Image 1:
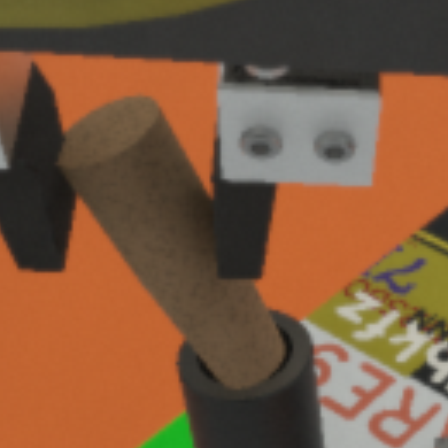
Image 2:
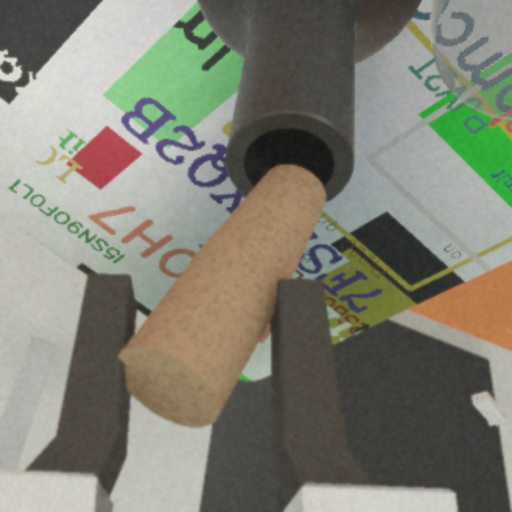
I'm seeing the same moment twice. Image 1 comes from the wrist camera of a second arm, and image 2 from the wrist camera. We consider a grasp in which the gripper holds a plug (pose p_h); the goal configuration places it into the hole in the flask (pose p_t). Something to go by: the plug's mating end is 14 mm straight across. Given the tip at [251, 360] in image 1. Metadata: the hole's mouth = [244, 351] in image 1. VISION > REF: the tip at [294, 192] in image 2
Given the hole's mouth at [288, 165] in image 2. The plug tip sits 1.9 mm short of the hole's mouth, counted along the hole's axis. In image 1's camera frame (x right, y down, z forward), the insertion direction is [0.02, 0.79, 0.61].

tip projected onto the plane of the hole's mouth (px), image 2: [294, 185]
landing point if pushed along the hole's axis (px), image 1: [252, 369]
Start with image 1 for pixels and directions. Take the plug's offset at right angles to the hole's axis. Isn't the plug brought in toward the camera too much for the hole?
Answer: Yes
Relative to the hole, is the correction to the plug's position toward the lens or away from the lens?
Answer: Away from the lens
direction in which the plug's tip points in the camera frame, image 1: [0.33, 0.74, 0.58]
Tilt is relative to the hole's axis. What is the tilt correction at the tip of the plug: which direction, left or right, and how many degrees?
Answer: Left, 18°
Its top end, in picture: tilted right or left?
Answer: left
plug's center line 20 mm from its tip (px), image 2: [243, 270]
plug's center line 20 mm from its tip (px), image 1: [190, 263]
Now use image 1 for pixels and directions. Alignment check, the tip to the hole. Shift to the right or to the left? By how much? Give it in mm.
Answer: 1 mm left
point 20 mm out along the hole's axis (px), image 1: [228, 249]
